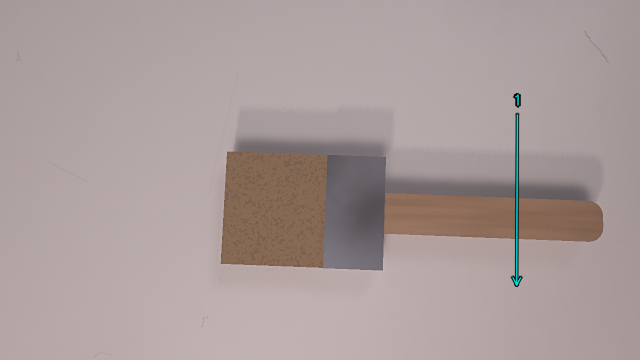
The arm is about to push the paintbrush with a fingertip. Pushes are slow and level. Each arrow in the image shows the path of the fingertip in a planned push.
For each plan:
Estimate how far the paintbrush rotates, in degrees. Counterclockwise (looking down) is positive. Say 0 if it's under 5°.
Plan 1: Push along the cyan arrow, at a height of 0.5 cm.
-30
